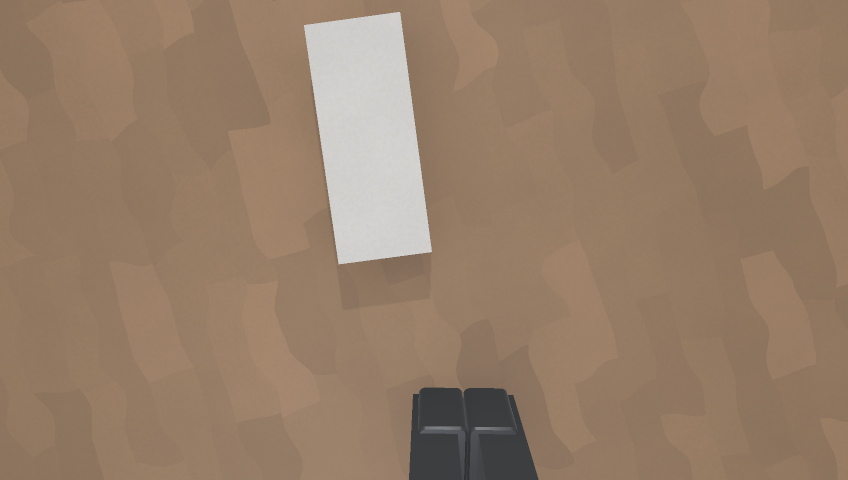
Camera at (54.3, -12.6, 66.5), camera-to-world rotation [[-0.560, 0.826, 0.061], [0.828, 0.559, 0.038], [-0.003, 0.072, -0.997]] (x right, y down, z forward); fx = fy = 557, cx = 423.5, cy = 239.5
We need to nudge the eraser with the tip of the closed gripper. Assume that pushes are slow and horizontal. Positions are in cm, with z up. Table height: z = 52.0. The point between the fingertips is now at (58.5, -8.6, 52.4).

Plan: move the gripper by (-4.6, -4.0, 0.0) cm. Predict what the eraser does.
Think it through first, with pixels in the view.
The push goes from (462, 420) to (432, 186).
In the view, it goes mostly up.
The center of mass is at (371, 142).
The push's line passes right of the center of mass.
Pushing up, right of the center of mass, turns it counterclockwise.
Answer: It slides, and turns counterclockwise by about 10° (seen from above).
